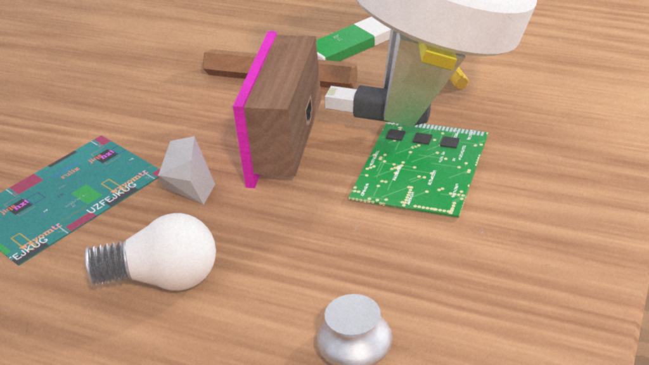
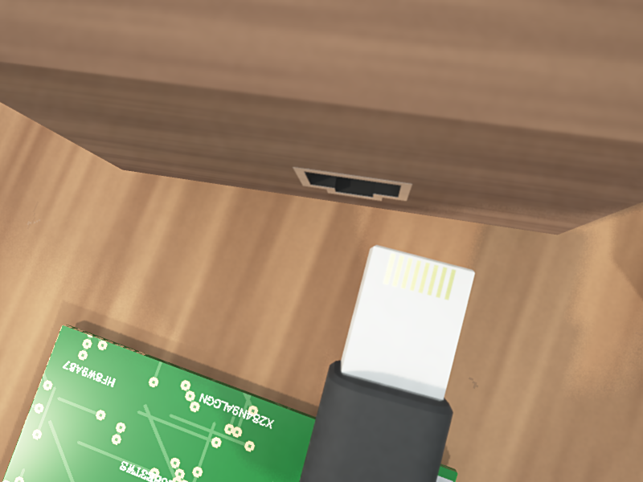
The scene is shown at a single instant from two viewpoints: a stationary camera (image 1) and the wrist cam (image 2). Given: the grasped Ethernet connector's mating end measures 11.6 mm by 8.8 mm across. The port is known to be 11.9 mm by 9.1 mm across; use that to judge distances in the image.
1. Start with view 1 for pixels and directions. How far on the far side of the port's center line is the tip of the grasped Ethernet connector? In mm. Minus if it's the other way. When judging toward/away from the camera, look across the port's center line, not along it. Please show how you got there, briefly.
View 1: leading end at (327, 96), port at (308, 110)
View 2: leading end at (419, 257), port at (353, 184)
Let g be the gap along the axis, d the offset away from view 1's camera, and s the offset downward in view 1
s ≈ -7.0 mm
In view 1 it looks 9.3 mm out along the axis: 0.98 g + 0.21 d = 9.3
In view 2 it looks 9.3 mm across the axis (right is positive): 0.87 d - 0.49 s = 9.3
Solving: g = 8.0 mm, d = 6.7 mm
=> 6.7

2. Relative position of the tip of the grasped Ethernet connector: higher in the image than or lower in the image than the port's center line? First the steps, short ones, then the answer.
Leading end at (327, 96), port at (308, 110)
Gap along the axis ≈ 8.1 mm
Pushed straight in, it lands at (311, 96)
Its miss has a component of 13.9 px up in the image
Scale that way ≈ 1.99 px/mm
Offset = 13.9 / 1.99 = 7.0 mm
=> Higher

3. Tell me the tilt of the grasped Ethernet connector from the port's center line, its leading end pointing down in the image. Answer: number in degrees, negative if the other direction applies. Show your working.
Leading end at (327, 96)
50 mm back along its center line: (425, 110)
If it were straight, that would be at (426, 100)
The difference has a component of 10.1 px down in the image
At about 2.03 px/mm, that's 10.1 / 2.03 = 5.0 mm
Its tail end leans asin(5.0 / 50) = 6° that way, so its leading end points up in the image
=> -6

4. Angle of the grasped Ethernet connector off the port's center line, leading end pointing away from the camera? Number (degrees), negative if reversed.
3

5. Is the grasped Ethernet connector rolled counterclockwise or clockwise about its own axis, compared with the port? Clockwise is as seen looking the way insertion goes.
Clockwise

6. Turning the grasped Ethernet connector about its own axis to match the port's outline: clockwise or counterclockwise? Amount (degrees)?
Counterclockwise, 5°
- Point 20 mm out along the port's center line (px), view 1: (348, 111)
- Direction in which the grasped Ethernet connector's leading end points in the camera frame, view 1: [-0.96, -0.16, 0.22]
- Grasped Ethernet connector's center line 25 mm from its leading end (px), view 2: (367, 465)
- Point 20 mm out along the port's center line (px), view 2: (326, 342)
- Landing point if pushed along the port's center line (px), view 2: (429, 191)

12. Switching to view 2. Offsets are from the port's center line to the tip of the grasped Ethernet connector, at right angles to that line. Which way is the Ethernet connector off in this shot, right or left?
It's off to the right.

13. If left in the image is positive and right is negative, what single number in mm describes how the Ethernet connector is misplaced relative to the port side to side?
-9.4 mm
